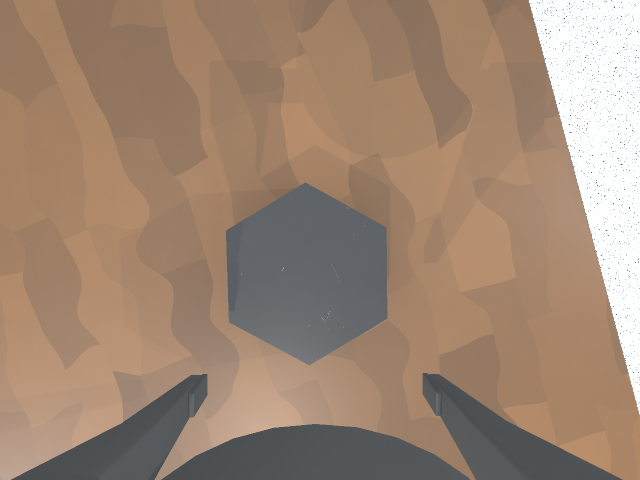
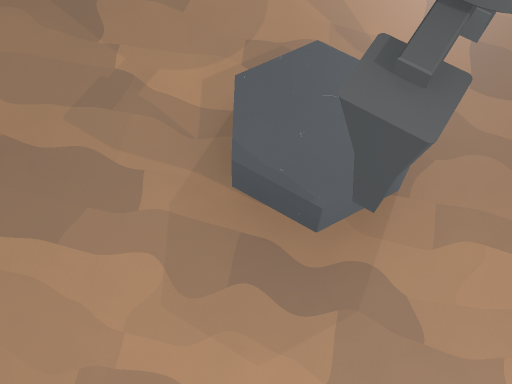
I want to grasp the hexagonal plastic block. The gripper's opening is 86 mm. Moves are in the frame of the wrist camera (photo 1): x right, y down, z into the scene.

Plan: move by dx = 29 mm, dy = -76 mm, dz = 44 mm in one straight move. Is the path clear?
No.

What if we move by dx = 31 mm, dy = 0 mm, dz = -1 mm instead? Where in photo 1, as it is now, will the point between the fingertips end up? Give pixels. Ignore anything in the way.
(394, 384)

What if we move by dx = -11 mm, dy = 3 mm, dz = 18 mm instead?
(291, 374)
